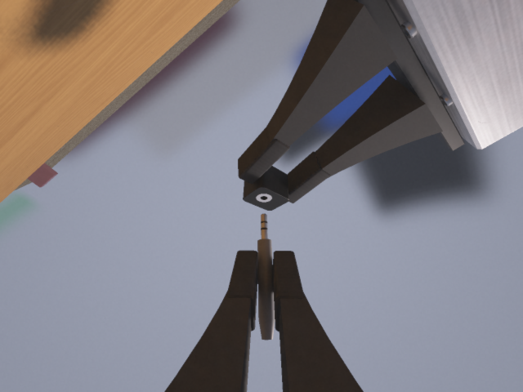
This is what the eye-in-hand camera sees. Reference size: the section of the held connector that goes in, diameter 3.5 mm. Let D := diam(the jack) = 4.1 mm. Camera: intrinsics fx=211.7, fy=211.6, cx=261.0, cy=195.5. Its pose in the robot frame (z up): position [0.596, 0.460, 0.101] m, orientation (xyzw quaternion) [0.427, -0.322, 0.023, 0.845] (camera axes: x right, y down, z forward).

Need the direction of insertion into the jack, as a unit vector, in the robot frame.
[0.00, -0.93, -0.36]
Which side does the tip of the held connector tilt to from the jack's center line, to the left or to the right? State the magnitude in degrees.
2 degrees left
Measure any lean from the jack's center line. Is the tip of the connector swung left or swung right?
It's swung left.
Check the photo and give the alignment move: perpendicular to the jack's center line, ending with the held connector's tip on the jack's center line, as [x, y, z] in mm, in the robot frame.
[0.2, 0.1, -0.2]
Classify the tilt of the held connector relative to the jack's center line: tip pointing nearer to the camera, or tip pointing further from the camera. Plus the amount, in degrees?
4 degrees nearer
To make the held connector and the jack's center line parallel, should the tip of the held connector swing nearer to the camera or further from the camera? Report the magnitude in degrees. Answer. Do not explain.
4 degrees further
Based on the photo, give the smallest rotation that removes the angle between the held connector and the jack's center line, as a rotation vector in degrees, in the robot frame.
[-4, 0, -1]
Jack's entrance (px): (264, 198)
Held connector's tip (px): (263, 214)
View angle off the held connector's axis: 67 degrees
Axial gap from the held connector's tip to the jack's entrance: 9.9 mm
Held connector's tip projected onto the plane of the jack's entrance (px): (264, 198)
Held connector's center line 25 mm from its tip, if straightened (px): (263, 263)
